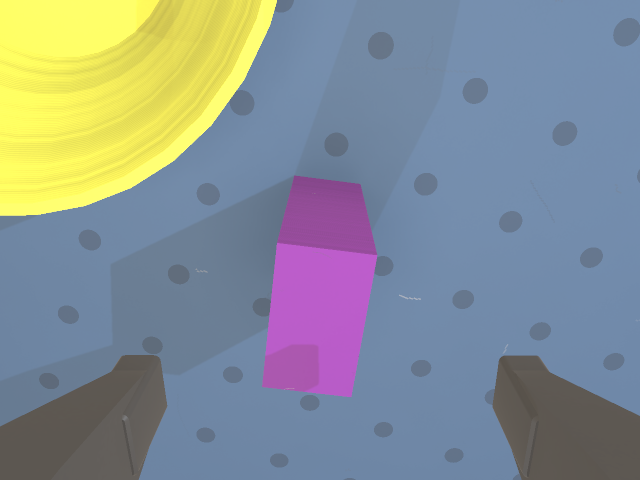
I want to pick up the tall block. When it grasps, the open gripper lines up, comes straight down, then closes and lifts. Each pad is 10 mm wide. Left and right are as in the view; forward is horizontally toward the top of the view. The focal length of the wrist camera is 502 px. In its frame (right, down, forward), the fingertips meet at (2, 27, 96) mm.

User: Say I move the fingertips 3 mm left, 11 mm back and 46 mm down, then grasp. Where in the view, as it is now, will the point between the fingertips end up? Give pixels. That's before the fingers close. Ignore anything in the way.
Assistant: (318, 314)

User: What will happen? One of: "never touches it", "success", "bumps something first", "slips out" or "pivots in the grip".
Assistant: success
